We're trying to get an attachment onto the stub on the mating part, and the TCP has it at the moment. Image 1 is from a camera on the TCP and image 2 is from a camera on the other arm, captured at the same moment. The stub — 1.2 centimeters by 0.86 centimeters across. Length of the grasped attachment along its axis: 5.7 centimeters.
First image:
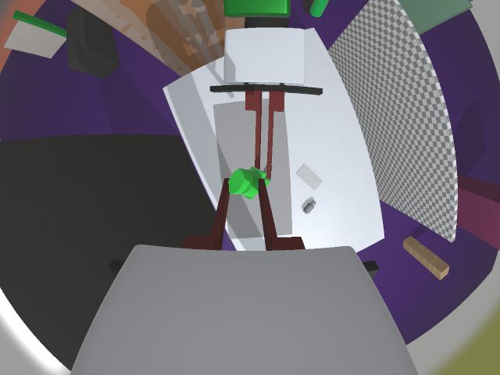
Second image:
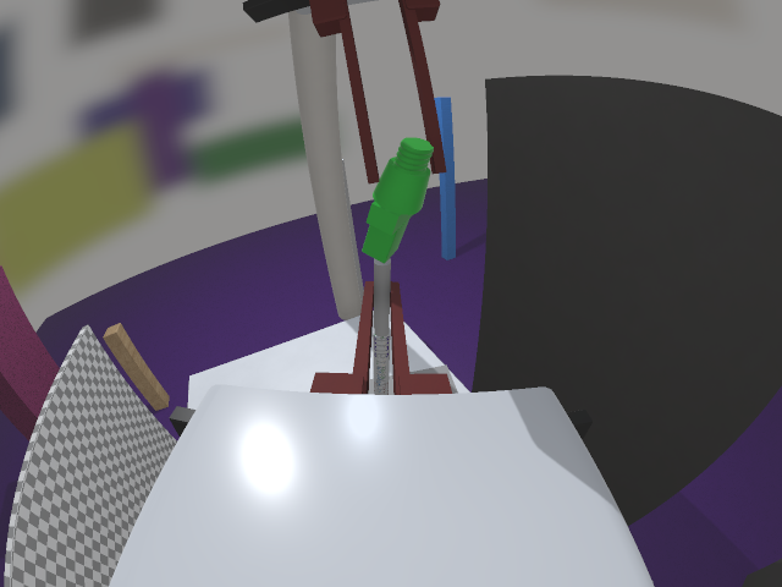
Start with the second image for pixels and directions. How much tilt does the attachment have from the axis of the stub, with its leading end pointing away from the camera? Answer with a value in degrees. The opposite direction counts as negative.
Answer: 14
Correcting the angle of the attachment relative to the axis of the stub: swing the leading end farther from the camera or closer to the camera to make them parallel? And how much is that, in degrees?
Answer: 14° closer
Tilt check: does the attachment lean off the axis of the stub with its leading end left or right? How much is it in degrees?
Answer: 15° left
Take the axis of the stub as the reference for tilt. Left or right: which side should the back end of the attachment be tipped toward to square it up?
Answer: Left
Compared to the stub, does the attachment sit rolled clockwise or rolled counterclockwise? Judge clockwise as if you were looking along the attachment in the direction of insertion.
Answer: clockwise
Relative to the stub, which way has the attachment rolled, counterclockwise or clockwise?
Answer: clockwise
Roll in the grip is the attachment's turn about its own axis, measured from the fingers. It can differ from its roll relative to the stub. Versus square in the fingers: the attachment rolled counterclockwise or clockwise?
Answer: clockwise
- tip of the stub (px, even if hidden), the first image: (261, 185)
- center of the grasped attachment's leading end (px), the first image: (261, 183)
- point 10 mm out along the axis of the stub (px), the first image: (260, 187)
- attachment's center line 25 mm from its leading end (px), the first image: (252, 182)
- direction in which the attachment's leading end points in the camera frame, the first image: [0.40, 0.02, 0.92]
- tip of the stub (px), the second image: (382, 260)
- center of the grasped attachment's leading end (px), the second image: (380, 250)
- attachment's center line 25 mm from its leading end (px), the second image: (395, 207)
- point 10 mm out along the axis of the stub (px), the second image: (382, 242)
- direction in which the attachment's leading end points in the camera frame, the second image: [-0.29, 0.67, 0.68]
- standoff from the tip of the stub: 7.0 mm
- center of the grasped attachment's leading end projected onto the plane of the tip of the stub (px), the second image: (379, 263)
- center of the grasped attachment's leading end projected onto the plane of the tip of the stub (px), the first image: (262, 182)
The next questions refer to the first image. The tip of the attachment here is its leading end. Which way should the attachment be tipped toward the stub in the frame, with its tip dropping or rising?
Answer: rising
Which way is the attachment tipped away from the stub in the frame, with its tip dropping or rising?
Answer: dropping
